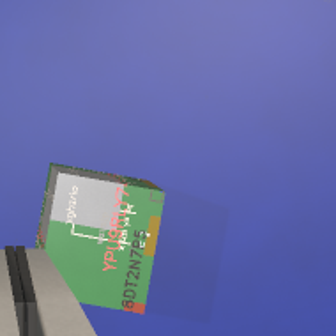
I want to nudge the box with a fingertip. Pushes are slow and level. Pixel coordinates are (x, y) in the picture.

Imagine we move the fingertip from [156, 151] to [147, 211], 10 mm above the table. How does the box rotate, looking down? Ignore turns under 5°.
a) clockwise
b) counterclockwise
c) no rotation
a
